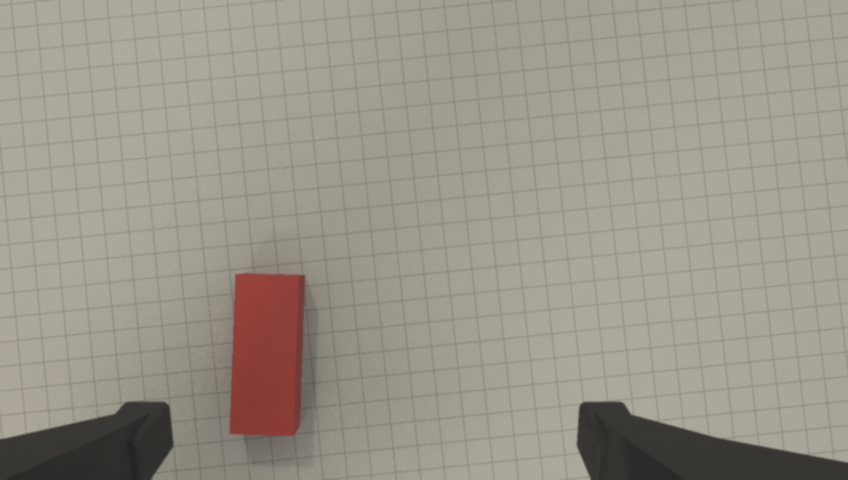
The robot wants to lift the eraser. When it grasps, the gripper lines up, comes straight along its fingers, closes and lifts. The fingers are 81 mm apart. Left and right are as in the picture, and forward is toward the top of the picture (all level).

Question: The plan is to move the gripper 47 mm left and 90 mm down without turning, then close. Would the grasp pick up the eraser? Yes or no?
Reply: Yes
